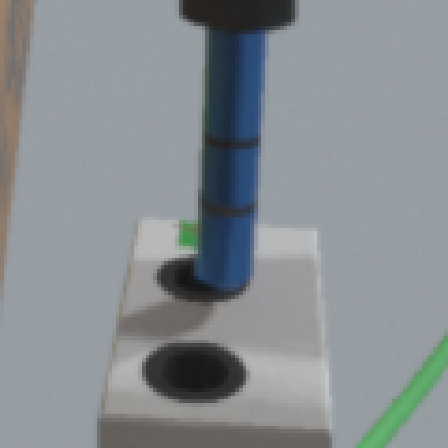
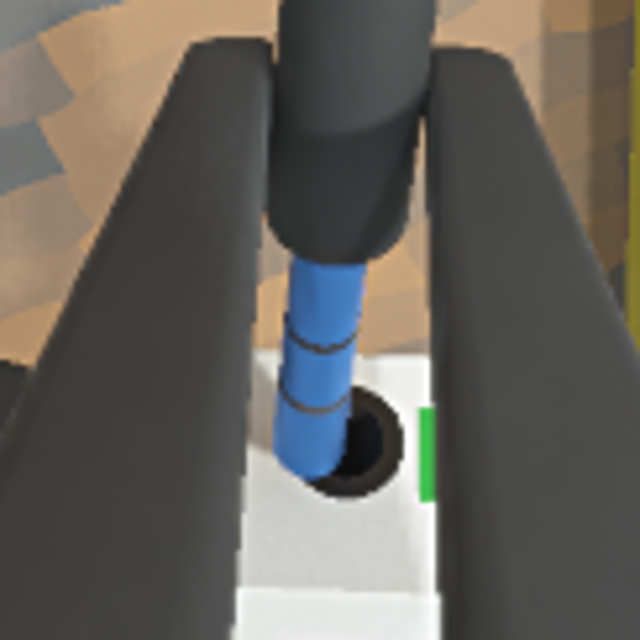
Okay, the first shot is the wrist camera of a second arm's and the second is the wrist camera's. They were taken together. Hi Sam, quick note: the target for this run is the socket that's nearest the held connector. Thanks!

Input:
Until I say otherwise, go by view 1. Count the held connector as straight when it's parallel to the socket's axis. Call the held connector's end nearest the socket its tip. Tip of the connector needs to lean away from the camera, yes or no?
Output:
Yes
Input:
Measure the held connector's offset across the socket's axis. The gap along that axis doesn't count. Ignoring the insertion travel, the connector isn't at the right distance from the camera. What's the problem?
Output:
It's too close to the camera.
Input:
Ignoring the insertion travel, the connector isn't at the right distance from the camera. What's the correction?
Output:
Move it farther from the camera.
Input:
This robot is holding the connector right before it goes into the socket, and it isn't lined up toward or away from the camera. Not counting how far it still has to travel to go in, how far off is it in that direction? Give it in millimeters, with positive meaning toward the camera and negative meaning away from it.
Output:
+3 mm
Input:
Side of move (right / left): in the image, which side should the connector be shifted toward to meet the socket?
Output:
Left
